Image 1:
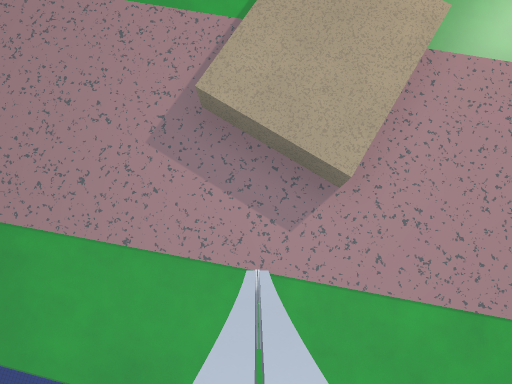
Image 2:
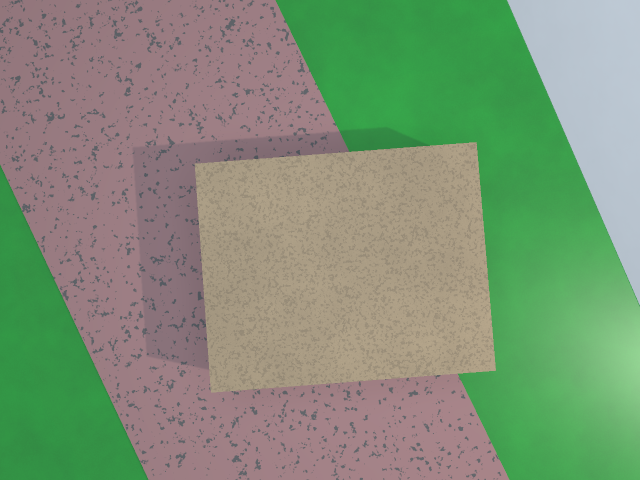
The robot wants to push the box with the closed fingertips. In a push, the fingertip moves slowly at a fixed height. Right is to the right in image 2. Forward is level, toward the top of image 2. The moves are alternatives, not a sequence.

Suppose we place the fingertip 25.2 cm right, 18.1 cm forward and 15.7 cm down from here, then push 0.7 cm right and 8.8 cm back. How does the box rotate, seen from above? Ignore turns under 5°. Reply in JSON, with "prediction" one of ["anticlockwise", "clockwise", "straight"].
{"prediction": "clockwise"}

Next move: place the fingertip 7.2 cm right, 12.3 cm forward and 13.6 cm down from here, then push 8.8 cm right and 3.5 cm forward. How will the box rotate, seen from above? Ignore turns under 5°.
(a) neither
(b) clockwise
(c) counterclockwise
b

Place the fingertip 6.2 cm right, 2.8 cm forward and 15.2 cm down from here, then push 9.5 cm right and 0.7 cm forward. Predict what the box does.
It slides, and turns counterclockwise by about 10° (seen from above).

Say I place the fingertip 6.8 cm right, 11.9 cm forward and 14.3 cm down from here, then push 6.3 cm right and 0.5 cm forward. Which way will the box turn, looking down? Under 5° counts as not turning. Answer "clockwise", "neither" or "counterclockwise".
clockwise

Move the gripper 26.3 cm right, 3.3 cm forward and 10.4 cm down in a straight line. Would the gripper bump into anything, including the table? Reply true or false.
false

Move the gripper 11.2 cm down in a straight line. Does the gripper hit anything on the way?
No.
